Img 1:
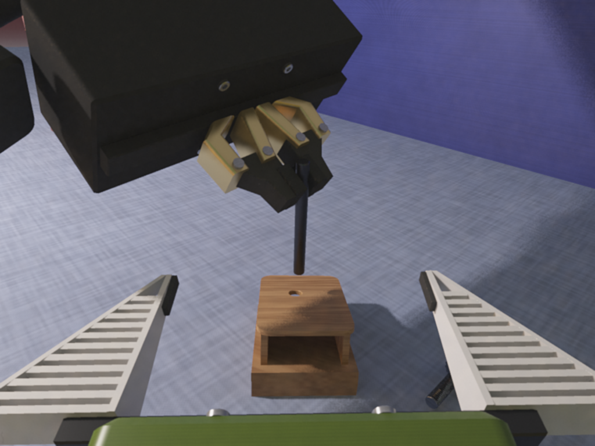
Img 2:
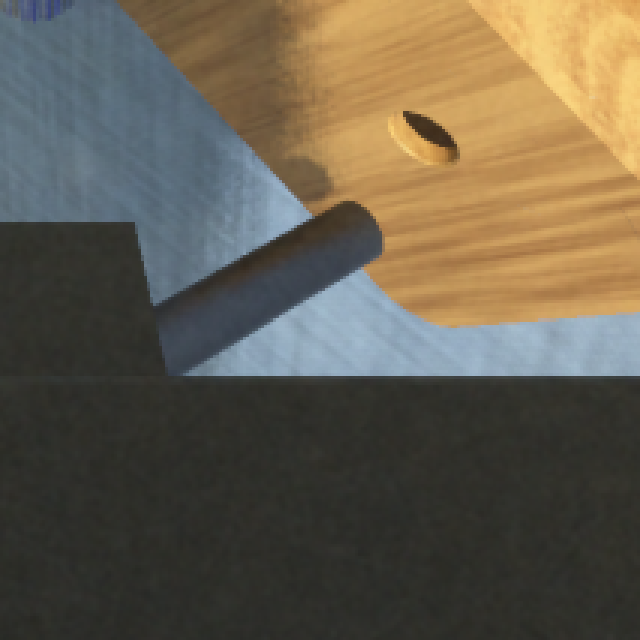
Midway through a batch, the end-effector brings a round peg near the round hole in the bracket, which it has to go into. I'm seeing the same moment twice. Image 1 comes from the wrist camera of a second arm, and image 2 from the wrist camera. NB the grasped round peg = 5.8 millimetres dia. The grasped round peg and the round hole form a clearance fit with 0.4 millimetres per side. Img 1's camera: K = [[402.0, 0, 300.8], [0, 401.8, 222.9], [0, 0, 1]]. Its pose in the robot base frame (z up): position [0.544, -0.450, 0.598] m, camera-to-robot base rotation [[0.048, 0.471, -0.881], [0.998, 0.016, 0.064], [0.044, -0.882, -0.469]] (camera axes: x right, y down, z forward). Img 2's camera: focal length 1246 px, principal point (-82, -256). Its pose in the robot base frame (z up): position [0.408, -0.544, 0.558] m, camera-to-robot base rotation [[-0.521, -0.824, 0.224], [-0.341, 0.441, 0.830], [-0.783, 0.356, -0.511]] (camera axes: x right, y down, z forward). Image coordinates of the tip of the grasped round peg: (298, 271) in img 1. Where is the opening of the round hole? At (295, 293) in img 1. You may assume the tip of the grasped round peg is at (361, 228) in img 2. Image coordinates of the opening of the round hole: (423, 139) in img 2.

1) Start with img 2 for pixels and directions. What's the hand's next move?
Swing the round peg's rear end 19.0° right and 10.8° away from the camera, pivoting on its leading end. Move the round peg 1.5 mm toward the camera. Then slide it straight in.
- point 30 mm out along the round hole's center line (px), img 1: (297, 237)
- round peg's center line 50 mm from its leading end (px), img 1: (302, 189)
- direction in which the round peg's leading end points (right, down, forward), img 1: [-0.03, 0.79, 0.61]
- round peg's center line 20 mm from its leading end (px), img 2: (209, 316)
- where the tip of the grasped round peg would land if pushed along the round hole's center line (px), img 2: (414, 144)
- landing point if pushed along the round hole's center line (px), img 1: (298, 292)
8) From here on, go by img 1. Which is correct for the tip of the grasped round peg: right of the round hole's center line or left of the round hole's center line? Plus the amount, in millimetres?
right, 1.5 mm
